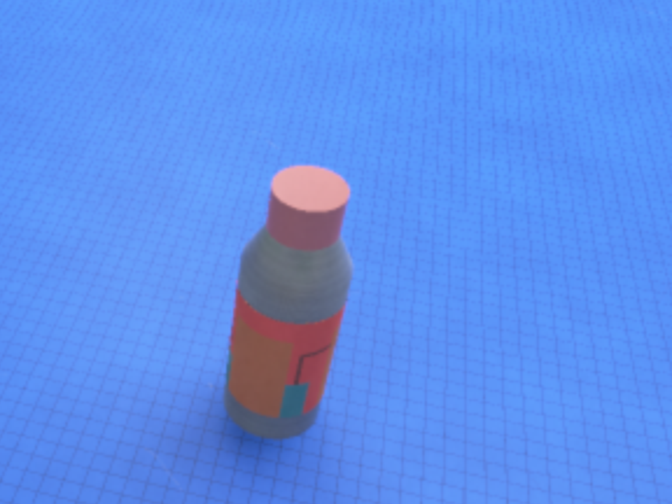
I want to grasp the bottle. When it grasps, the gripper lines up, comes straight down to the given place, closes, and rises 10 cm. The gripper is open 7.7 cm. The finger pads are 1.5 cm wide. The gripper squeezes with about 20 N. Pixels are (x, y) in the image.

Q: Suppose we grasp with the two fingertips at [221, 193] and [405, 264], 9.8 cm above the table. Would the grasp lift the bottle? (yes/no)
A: yes
